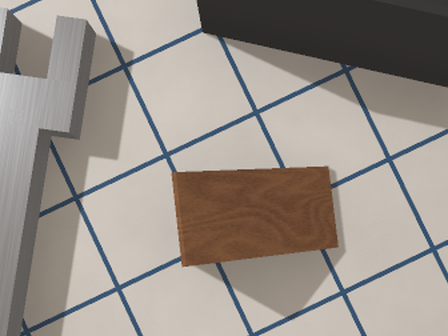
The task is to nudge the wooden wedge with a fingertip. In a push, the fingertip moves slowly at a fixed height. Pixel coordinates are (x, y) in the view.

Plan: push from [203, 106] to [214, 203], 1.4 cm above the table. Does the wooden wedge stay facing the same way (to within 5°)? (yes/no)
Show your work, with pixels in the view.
In the view, it goes mostly down.
The center of mass is at [238, 216].
The push's line passes left of the center of mass.
Pushing down, left of the center of mass, turns it counterclockwise.
Answer: no
